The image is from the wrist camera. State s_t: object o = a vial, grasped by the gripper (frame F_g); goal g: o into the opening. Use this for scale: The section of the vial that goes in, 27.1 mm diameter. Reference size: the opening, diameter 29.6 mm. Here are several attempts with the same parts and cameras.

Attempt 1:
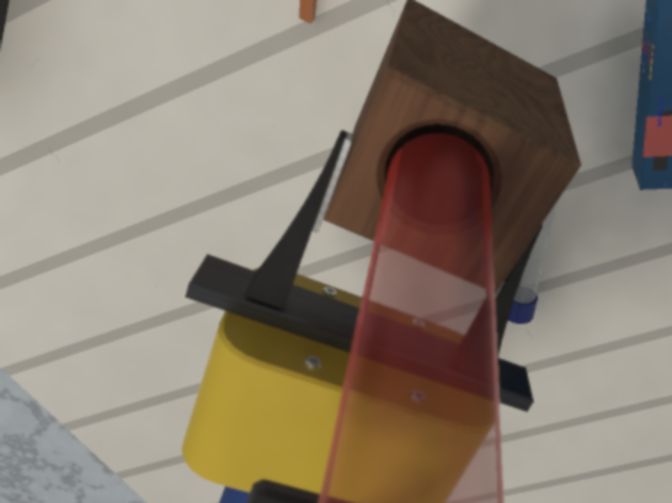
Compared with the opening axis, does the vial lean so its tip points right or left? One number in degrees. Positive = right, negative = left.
0
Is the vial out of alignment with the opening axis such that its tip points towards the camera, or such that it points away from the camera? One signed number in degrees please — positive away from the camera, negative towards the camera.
0
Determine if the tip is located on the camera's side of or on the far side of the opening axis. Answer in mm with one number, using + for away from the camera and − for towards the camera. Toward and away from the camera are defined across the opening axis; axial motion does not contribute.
0.0
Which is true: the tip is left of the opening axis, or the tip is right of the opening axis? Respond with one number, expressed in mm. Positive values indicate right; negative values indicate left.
0.0
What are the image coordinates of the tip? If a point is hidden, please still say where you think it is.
[439, 180]

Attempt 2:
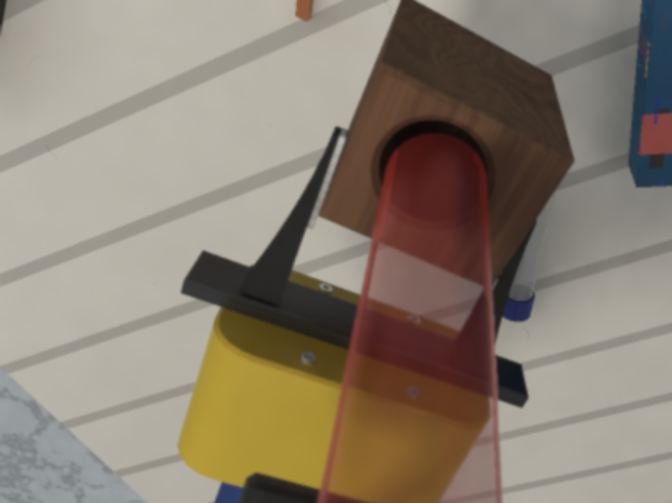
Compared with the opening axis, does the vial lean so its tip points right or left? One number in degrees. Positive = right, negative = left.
0
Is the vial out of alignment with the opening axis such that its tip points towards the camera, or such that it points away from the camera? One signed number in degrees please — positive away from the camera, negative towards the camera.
0
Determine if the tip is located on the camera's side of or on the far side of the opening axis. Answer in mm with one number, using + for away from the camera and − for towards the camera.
+0.4
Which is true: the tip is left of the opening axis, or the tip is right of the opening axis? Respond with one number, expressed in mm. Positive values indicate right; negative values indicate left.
+0.9
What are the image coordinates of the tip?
[436, 180]
